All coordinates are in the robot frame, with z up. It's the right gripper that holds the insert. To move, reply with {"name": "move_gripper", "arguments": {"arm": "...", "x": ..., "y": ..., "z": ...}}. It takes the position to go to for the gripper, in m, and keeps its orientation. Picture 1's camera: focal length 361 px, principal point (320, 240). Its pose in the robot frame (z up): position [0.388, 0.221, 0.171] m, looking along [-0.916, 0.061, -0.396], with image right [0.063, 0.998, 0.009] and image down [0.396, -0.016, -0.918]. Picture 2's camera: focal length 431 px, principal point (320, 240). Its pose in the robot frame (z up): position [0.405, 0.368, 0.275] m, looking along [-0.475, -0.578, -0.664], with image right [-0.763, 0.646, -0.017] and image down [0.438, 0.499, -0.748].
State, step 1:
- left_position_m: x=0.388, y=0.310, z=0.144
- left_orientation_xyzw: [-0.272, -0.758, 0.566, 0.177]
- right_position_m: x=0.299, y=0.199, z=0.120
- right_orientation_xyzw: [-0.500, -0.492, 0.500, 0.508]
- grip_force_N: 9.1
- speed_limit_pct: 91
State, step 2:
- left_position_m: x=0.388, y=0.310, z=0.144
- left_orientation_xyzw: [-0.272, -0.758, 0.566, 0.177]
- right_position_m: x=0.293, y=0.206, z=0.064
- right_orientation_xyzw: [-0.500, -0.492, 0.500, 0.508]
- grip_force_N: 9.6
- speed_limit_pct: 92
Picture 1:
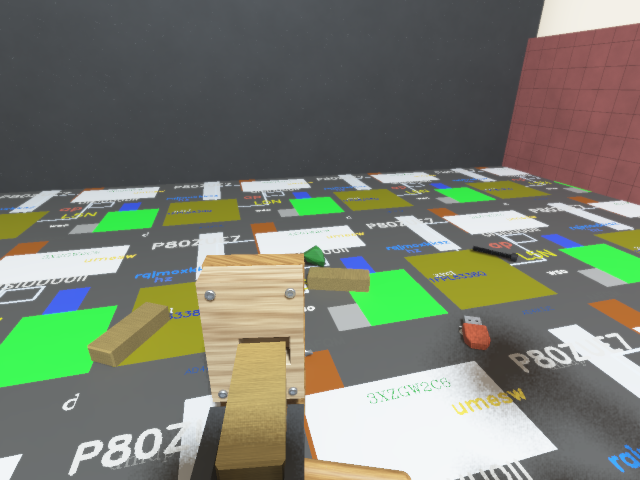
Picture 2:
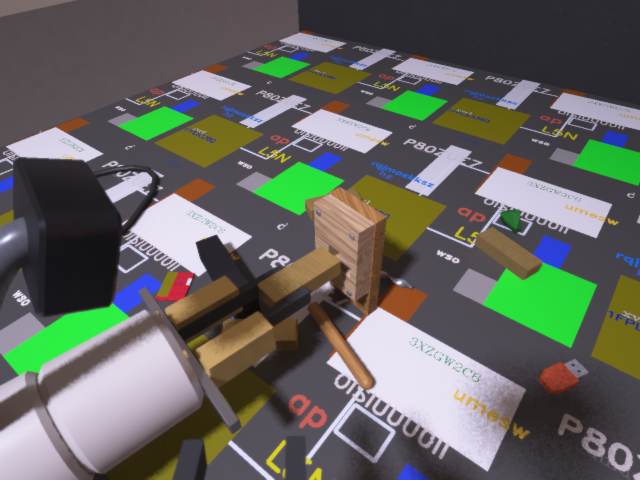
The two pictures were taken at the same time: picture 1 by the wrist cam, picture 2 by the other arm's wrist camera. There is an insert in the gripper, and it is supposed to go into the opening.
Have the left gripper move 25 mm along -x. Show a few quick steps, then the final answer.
Now at x=0.388, y=0.310, z=0.144
Move by x=-0.025, y=0.000, z=0.000
x: 0.388 - 0.025 = 0.363
y: 0.310 + 0.000 = 0.310
z: 0.144 + 0.000 = 0.144
Final answer: {"name": "move_gripper", "arguments": {"arm": "left", "x": 0.363, "y": 0.310, "z": 0.144}}
